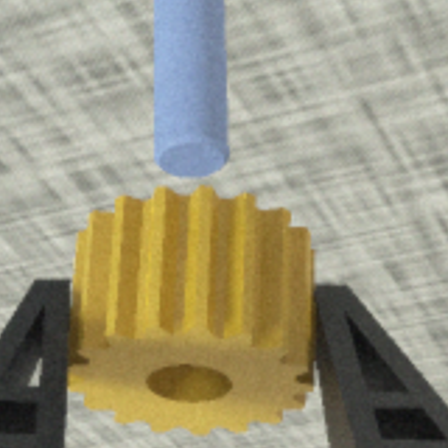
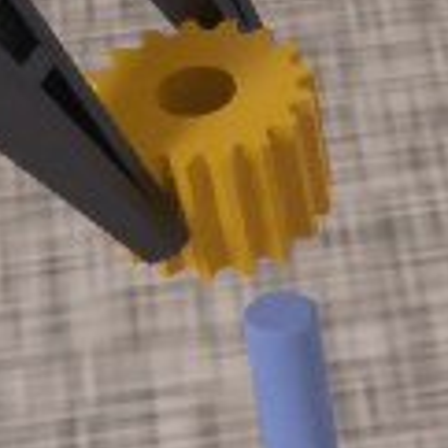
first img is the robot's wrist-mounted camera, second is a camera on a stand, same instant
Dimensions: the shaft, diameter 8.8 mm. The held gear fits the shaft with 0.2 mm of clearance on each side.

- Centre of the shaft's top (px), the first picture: (191, 160)
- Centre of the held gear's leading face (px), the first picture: (195, 248)
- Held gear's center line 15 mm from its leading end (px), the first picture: (189, 371)
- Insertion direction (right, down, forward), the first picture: [0.01, -0.85, 0.52]
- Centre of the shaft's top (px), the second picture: (279, 311)
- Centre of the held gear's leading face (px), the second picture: (219, 204)
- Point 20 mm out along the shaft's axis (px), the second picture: (255, 173)
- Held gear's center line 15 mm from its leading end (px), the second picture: (197, 101)
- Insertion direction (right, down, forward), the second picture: [0.01, 0.73, 0.69]
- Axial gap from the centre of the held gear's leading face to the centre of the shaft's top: 14.8 mm
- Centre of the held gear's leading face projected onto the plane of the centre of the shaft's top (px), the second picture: (237, 305)
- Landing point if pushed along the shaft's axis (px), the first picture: (193, 136)
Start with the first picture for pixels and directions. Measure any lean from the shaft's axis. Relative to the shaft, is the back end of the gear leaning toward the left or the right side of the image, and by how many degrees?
Toward the left side, 3 degrees
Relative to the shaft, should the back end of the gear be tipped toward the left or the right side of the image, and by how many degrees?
Toward the right side, 3 degrees
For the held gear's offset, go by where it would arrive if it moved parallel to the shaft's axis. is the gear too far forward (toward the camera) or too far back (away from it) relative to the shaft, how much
too far forward, 5.2 mm
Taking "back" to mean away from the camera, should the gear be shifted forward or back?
back
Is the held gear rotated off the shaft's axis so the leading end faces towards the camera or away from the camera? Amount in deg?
0 degrees
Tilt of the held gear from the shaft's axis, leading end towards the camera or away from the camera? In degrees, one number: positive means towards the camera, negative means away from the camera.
0
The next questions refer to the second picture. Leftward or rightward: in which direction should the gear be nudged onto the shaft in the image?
Rightward
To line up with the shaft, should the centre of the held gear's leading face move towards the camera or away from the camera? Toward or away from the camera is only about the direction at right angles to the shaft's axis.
Towards
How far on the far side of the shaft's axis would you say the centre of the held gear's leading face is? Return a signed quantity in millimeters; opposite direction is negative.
2.3
